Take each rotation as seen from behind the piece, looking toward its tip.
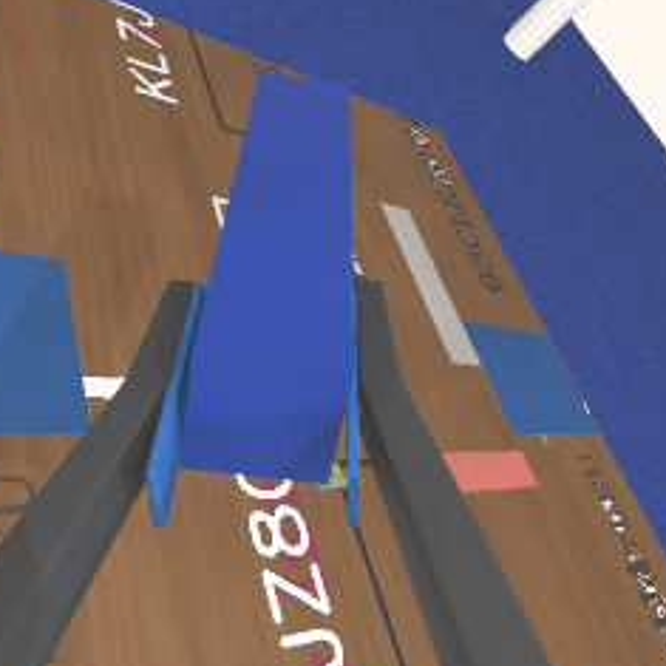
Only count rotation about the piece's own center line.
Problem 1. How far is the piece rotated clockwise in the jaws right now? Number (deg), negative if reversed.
10
